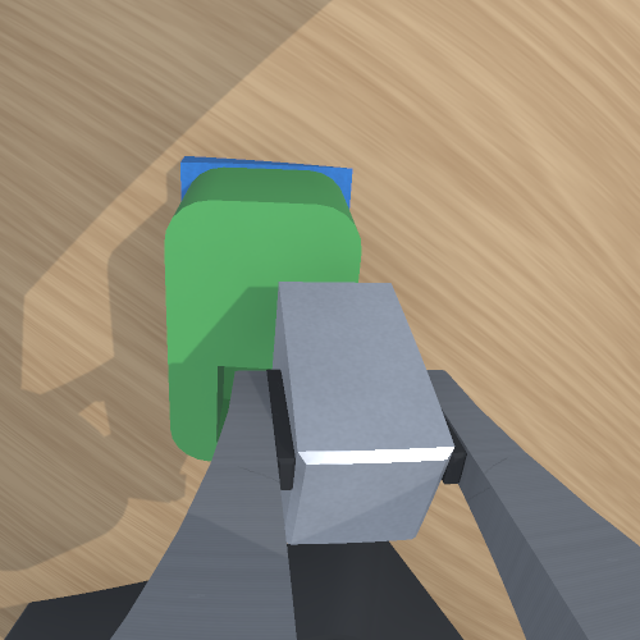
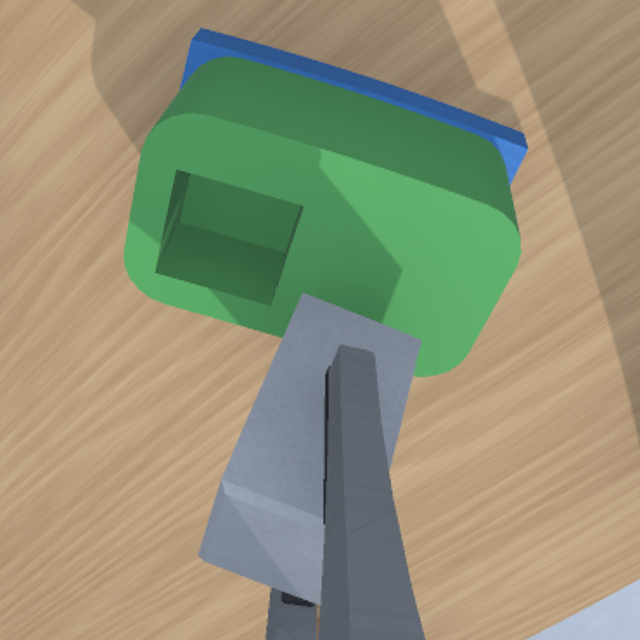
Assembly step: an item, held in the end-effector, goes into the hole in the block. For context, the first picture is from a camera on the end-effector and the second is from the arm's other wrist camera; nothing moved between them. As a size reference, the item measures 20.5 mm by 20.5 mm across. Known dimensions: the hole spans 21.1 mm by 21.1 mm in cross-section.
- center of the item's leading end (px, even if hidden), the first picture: (328, 325)
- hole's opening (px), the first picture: (264, 409)
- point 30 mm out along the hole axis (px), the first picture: (258, 507)
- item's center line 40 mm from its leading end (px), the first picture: (363, 496)
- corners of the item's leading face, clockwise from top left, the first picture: (284, 283), (382, 284), (368, 362), (277, 362)
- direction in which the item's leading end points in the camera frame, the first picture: [0.08, -0.52, 0.85]
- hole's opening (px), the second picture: (225, 240)
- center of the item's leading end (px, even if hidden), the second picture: (345, 354)
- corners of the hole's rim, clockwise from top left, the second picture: (176, 169), (304, 206), (270, 306), (155, 272)
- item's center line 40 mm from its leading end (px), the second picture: (279, 544)
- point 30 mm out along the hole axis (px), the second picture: (182, 356)
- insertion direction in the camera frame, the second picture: [0.09, -0.71, 0.70]
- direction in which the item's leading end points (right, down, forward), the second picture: [0.24, -0.71, 0.66]
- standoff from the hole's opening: 6.3 mm
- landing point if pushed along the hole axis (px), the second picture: (348, 331)
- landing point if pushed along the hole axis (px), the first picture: (326, 310)
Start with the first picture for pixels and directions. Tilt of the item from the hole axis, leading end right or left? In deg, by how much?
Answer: left, 3.4°
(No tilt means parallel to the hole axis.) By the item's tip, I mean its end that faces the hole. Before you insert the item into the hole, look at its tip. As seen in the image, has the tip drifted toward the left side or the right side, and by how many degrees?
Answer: The left side, 3.4 degrees
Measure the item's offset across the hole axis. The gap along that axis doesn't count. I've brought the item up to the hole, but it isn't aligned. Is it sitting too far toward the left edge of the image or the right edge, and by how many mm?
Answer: The right edge, 13.6 mm
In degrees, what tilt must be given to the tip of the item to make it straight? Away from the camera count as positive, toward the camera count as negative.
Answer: +7.8°
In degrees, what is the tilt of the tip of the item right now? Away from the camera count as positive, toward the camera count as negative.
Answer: -7.8°
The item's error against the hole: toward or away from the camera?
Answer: Toward
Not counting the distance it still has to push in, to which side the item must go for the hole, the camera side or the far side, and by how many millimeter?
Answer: To the far side, 23.6 mm.
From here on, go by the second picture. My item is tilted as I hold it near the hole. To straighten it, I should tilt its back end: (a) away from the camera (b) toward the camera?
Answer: b
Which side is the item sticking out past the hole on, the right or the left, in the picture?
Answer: right
